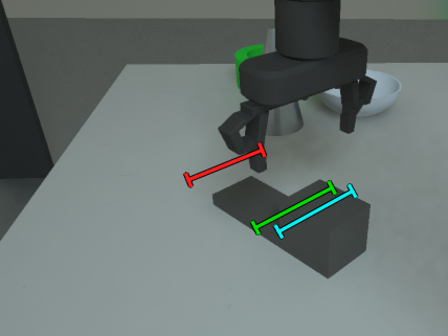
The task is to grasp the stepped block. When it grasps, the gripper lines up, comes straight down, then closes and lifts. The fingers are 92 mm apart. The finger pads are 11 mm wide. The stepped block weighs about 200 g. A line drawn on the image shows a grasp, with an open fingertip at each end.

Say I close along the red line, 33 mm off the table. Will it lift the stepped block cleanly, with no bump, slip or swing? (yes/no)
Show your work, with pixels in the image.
Open fingertips: (188, 179) and (262, 150)
Way in: clear.
Between the pads: nothing. They close 101 mm to the side of it.
Answer: no
